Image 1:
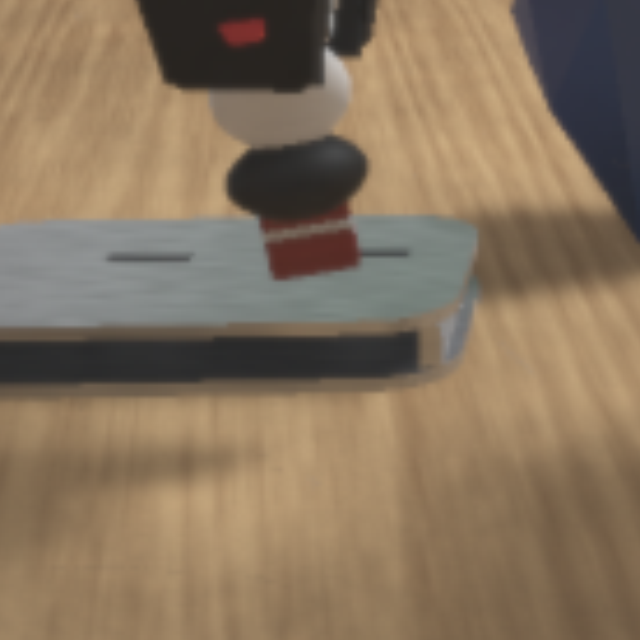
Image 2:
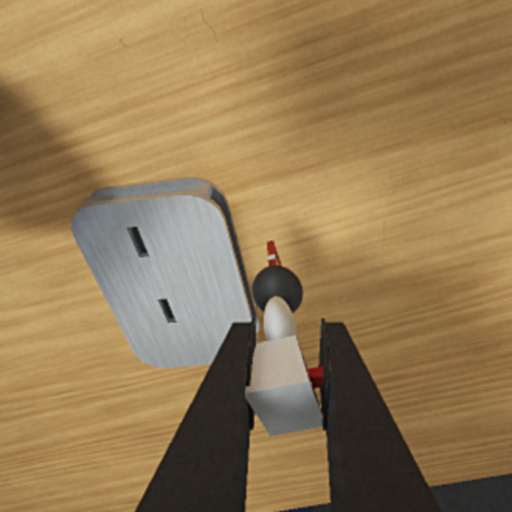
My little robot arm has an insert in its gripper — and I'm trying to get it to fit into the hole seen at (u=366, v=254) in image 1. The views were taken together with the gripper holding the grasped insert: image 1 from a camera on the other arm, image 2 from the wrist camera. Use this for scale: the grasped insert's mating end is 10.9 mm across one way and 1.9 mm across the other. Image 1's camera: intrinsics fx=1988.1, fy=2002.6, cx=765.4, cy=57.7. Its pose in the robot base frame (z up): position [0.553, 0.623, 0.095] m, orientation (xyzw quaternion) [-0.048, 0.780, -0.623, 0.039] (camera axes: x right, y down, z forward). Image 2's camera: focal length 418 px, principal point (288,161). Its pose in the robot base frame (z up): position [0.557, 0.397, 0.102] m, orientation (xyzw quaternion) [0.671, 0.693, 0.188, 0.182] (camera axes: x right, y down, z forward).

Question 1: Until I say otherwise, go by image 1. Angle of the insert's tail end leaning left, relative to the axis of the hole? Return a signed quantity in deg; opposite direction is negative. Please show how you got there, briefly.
Leading end at (317,271)
20 mm back along its center line: (285,120)
If it were straight, that would be at (309,114)
The difference has a component of 23.8 px left
At about 8.42 px/mm, that's 23.8 / 8.42 = 2.8 mm
Its tail end leans asin(2.8 / 20) = 8° that way, so its leading end points right
Final answer: 8

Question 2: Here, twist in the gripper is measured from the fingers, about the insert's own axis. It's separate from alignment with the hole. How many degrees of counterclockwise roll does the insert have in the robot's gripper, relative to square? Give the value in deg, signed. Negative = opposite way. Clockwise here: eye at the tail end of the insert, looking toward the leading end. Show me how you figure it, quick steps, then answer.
Across its leading end, its midline runs from (275,278) to (358,264)
Square in the fingers, that would run from (277,275) to (357,268)
So it's rolled about 12° counterclockwise
Final answer: 12

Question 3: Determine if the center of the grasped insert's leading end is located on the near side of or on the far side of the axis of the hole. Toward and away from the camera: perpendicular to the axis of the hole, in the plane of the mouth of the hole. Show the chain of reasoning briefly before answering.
Image 1: leading end at (317,271), hole at (366,254)
Image 2: leading end at (274,252), hole at (138,242)
Let g be the gap along the axis, d the offset away from image 1's camera, and s the offset to the right in image 1
s ≈ -6.6 mm
In image 1 it looks -1.8 mm out along the axis: 0.95 g + 0.31 d = -1.8
In image 2 it looks 34.6 mm across the axis (right is positive): -0.7 d - 0.72 s = 34.6
Solving: g = 12.0 mm, d = -42.6 mm
Final answer: near side

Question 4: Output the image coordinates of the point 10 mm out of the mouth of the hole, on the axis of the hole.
(363,188)

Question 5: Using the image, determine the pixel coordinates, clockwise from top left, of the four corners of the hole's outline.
(326,251), (410,249), (407,257), (322,258)

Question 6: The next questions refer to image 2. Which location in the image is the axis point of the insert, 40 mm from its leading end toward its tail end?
(287,406)

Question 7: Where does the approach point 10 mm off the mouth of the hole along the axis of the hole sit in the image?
(127,265)

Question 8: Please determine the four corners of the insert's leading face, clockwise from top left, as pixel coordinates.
(266,241), (273,240), (281,263), (275,264)

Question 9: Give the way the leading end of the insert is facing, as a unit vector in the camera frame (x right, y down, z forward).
[-0.09, -0.60, 0.79]

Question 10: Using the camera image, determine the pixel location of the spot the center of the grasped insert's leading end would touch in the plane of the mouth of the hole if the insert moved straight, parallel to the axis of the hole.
(275,225)

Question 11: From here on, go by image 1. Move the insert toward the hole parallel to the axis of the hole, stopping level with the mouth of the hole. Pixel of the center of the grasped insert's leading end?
(322,363)

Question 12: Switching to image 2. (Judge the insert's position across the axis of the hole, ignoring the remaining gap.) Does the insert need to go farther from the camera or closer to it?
Farther from the camera, by 18.8 mm.

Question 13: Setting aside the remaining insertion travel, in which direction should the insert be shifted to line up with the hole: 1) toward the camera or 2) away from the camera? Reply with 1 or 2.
2
